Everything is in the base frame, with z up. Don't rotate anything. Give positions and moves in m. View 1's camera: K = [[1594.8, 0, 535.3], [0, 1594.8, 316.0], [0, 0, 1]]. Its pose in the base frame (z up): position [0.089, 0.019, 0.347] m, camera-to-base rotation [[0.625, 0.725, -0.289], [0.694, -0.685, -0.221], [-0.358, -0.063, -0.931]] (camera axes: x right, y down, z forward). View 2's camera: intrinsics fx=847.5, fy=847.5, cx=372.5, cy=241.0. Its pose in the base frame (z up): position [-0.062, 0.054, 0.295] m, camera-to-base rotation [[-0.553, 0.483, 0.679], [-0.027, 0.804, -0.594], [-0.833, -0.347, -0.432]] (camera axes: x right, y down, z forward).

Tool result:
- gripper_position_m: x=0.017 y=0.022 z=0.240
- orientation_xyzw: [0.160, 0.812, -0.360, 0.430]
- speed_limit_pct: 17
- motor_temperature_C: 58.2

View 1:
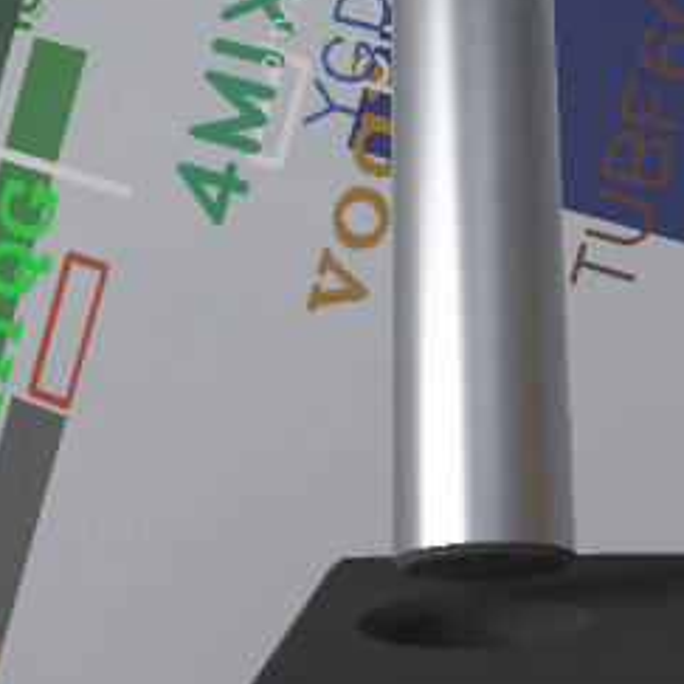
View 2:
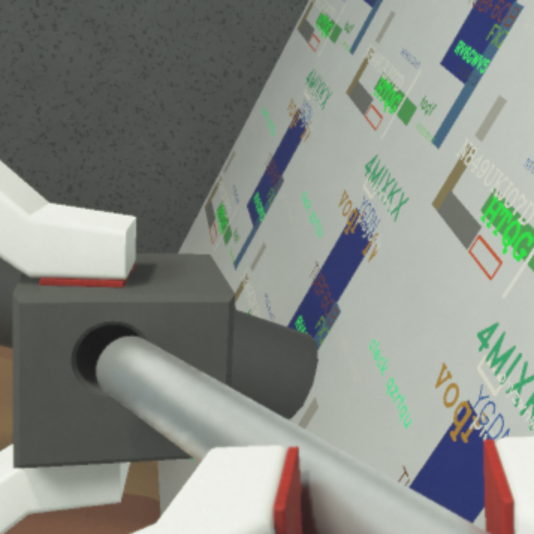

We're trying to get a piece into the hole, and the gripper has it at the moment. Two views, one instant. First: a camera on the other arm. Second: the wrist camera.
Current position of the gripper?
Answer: x=0.017 y=0.022 z=0.240
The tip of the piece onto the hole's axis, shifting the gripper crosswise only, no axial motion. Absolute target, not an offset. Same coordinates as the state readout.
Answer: x=0.017 y=0.022 z=0.242
